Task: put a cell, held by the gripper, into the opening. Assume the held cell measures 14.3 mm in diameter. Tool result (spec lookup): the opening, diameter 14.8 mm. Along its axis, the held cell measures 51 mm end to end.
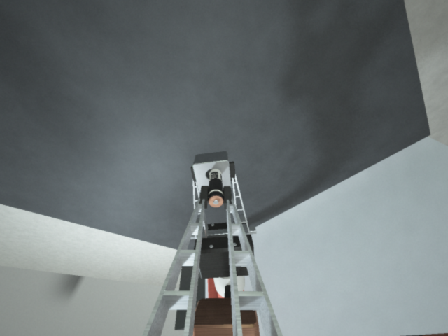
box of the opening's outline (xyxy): [206, 169, 218, 180]

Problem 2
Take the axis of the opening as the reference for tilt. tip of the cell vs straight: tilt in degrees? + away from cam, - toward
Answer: +3°

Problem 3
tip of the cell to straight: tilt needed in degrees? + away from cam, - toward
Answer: -3°
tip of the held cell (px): (215, 174)
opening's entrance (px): (212, 174)
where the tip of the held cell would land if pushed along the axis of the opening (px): (215, 173)
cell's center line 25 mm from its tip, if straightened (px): (215, 187)

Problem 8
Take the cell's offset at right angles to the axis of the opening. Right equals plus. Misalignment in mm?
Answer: 3.6 mm

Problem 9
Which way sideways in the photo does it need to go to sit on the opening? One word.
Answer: left
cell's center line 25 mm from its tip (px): (215, 186)
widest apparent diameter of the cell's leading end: 12 px
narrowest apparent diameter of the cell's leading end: 11 px
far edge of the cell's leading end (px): (215, 179)
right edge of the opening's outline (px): (218, 175)
